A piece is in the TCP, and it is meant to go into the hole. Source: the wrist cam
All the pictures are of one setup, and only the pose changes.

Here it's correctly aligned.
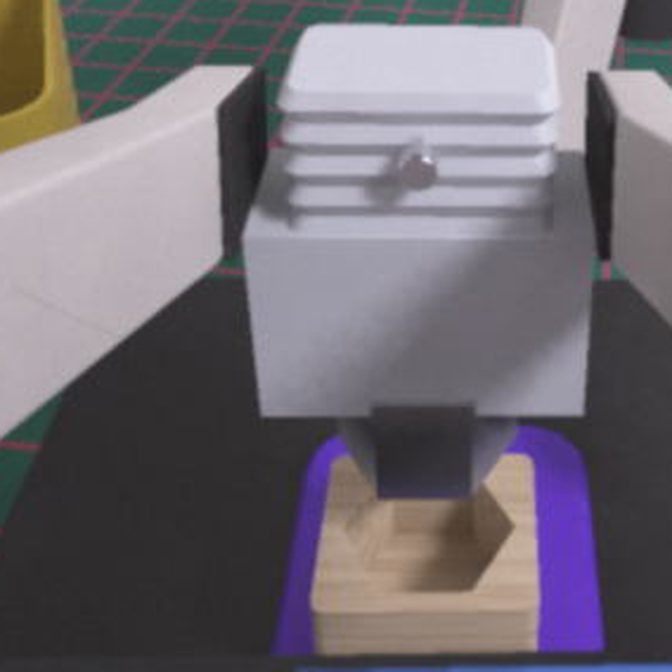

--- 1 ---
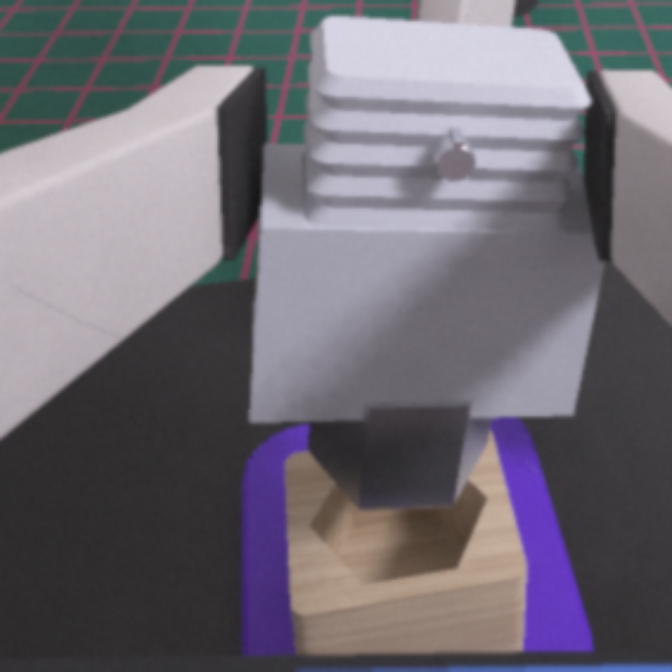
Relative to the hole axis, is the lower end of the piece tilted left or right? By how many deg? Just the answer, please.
left, 7.1°
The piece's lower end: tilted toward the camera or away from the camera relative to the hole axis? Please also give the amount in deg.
toward, 2.8°
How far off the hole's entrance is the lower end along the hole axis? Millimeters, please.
13 mm

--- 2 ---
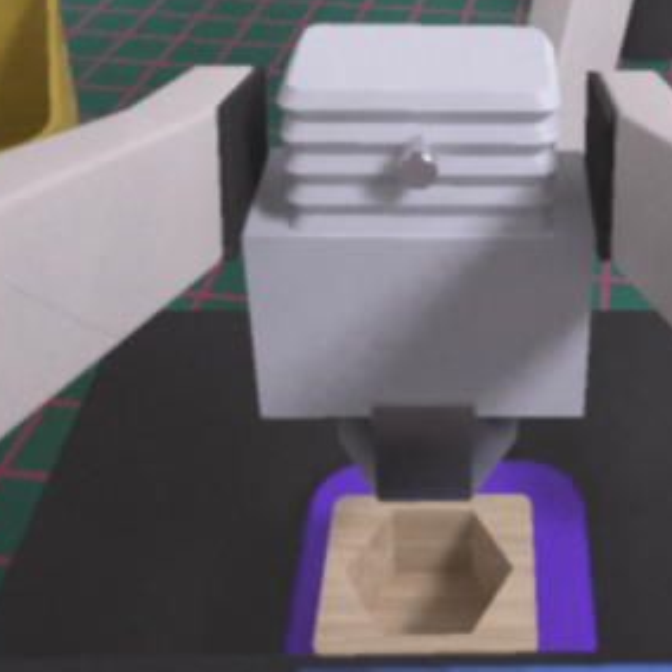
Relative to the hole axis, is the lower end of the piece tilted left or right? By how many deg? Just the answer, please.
0.0°
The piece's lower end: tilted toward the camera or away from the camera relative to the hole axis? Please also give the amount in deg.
toward, 0.2°
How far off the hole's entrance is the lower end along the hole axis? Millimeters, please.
29 mm

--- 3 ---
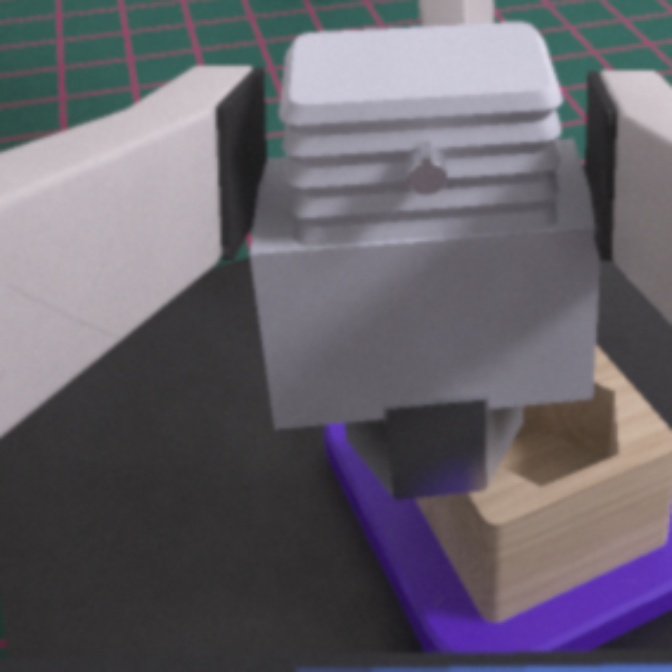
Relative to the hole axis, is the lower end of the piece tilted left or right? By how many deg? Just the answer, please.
right, 1.2°
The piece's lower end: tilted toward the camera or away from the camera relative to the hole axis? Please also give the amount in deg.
away, 1.5°
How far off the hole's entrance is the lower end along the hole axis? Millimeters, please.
2 mm
